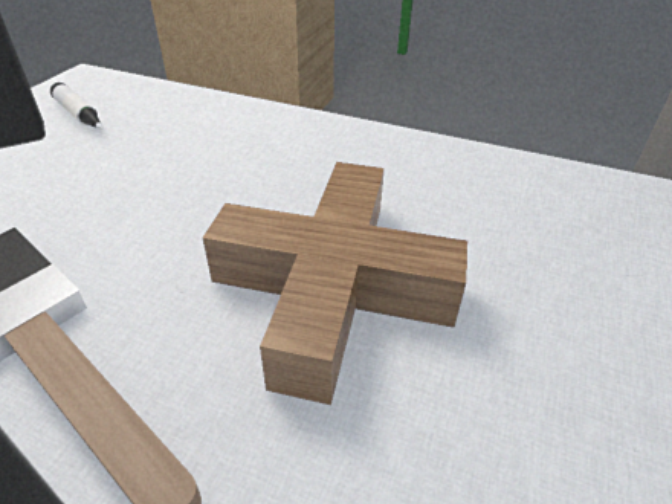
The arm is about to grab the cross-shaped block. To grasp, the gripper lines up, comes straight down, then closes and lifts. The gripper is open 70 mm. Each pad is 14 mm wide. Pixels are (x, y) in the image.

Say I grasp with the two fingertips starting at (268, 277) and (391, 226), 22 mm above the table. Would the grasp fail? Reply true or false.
false
